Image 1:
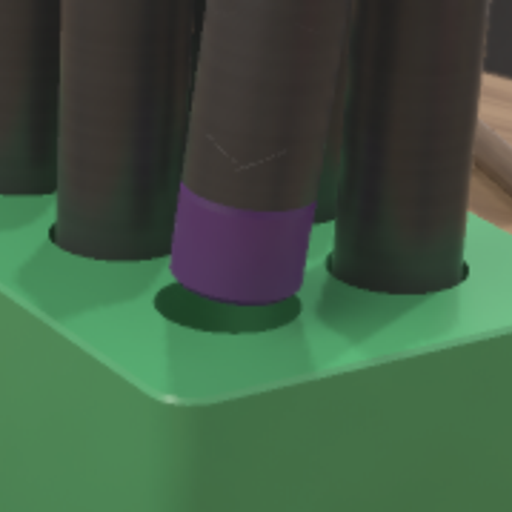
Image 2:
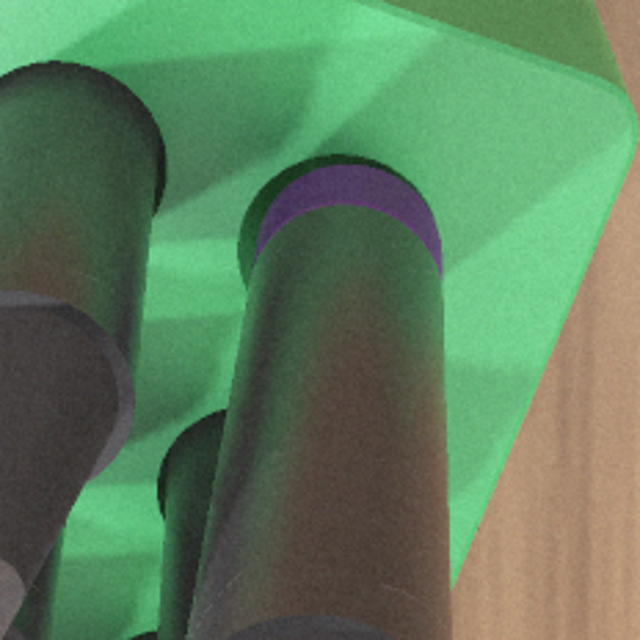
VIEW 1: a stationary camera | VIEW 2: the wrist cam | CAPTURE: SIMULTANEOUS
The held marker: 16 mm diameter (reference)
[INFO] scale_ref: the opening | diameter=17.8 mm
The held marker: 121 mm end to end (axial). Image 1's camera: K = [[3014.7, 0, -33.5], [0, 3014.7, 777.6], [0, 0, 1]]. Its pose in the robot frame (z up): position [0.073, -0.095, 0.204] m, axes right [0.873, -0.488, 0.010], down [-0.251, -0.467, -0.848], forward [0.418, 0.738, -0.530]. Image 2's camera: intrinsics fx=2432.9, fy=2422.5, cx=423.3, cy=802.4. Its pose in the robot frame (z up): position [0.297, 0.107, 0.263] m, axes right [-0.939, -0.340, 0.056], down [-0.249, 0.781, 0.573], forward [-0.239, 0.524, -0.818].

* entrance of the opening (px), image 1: (227, 303)
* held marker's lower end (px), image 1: (234, 282)
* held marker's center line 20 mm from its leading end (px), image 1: (259, 120)
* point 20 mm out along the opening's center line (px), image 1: (237, 143)
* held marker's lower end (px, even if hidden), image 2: (349, 252)
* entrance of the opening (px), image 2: (339, 252)
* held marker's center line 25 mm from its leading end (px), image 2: (341, 356)
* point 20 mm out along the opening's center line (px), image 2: (346, 347)
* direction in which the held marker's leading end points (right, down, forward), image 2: [0.00, -0.52, 0.86]
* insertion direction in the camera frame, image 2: [-0.06, -0.57, 0.82]
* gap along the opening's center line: 3 mm
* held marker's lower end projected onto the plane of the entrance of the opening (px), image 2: (348, 237)
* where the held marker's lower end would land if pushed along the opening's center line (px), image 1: (232, 309)
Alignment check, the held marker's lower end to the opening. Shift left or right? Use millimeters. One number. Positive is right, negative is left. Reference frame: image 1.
-1
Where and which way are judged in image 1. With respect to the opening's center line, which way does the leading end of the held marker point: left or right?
left
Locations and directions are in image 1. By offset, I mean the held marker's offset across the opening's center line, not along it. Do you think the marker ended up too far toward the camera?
Yes
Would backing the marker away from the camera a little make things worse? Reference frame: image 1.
No
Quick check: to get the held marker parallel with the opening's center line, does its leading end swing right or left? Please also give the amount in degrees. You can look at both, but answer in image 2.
2.9° left
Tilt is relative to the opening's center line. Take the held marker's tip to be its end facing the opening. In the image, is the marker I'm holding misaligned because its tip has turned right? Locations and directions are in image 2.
Yes
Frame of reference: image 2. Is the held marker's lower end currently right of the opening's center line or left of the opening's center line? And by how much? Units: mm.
1 mm right
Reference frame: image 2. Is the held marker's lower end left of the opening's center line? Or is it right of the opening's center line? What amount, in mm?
1 mm right
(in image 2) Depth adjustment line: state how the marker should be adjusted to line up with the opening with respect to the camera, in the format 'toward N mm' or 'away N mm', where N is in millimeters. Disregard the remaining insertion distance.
away 1 mm
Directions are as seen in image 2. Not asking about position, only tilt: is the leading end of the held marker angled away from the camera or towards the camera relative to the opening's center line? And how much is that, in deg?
4.0° away
